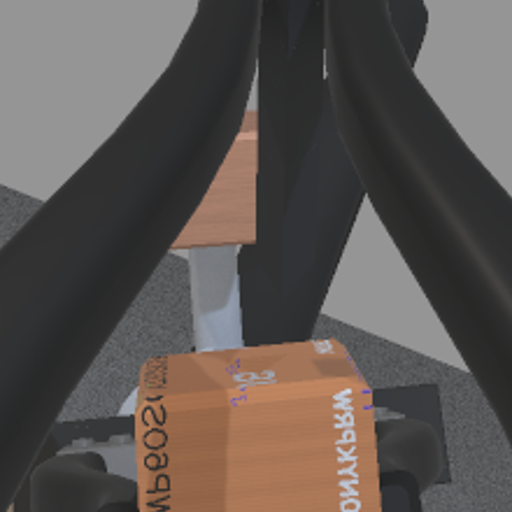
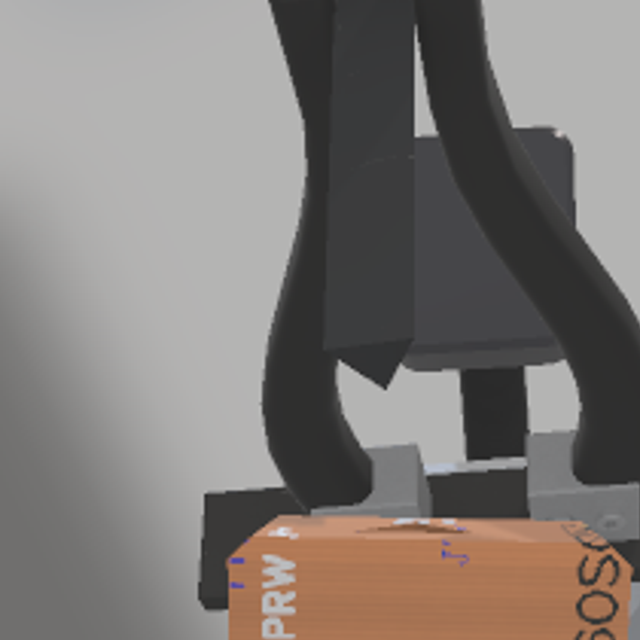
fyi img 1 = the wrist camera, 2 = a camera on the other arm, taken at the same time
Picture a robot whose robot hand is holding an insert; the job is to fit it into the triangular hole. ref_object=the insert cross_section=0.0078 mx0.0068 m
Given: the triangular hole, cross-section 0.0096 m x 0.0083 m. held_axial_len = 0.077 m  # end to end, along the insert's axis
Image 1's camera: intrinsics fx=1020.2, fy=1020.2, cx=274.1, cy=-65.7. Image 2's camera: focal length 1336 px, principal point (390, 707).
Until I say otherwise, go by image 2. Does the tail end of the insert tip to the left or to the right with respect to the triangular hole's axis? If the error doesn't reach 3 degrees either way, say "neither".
neither
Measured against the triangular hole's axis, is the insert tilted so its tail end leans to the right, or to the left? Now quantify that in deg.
Left, 1 degree
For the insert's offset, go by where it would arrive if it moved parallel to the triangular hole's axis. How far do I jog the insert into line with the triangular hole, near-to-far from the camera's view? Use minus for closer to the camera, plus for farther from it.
-9.4 mm
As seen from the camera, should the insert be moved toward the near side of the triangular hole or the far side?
near
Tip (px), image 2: (374, 360)
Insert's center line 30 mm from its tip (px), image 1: (289, 80)
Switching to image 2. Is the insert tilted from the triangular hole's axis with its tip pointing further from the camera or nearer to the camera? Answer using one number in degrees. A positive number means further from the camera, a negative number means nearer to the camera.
-35
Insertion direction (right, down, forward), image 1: [0.07, 0.99, -0.13]
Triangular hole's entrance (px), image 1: (255, 362)
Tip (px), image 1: (283, 271)
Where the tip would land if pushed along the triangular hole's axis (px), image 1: (291, 379)
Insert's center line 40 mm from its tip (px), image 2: (379, 15)
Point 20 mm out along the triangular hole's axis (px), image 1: (245, 212)
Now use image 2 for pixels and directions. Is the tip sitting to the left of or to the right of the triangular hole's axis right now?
Left
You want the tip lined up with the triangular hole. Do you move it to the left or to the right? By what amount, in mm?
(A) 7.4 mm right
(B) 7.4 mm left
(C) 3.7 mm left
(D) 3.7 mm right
D
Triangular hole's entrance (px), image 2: (416, 529)
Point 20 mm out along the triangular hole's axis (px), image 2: (421, 268)
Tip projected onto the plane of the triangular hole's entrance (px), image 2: (372, 518)
